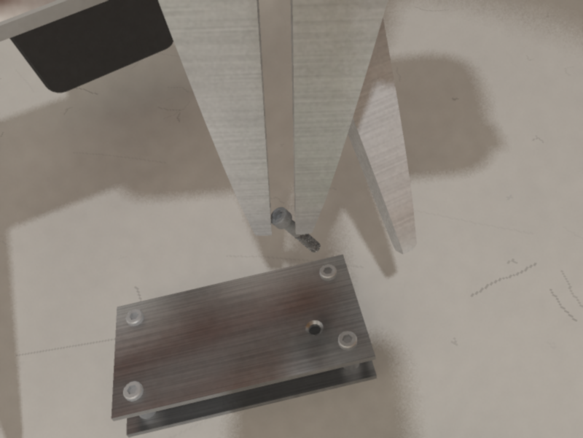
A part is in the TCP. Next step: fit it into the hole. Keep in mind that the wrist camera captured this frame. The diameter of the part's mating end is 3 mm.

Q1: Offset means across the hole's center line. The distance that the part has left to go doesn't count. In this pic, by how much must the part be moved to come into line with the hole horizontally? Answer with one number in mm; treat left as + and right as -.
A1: +4.2 mm
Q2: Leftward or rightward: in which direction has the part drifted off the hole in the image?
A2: Rightward
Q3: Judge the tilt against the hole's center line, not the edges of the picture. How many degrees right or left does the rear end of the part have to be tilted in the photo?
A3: 26° right.
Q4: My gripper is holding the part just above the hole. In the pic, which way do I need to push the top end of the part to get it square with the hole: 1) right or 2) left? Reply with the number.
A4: 1
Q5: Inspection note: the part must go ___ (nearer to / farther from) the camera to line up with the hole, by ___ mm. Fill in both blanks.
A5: Nearer to, 12.8 mm
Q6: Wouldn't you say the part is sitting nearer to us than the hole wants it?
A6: No
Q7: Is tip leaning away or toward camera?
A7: away
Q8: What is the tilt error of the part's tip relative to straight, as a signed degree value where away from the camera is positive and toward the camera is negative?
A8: +4°
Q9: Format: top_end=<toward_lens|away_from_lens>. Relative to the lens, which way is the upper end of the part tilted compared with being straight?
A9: top_end=toward_lens
